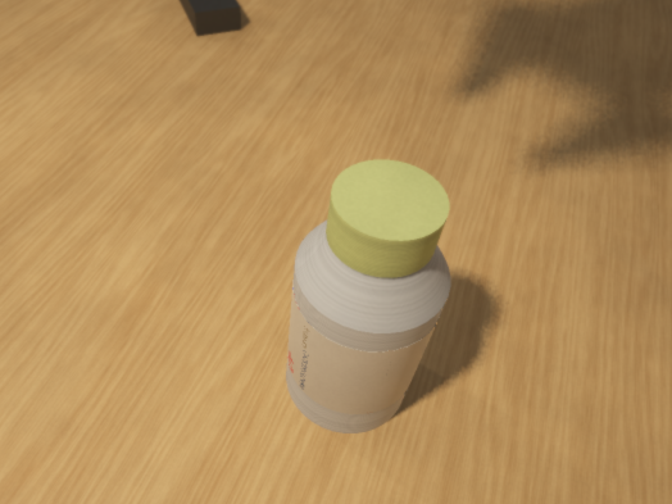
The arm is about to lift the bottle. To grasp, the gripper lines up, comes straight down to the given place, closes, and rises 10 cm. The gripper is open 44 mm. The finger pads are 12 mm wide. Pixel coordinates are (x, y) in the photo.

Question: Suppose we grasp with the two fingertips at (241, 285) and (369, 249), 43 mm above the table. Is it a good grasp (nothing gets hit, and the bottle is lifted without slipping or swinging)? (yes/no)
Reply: no
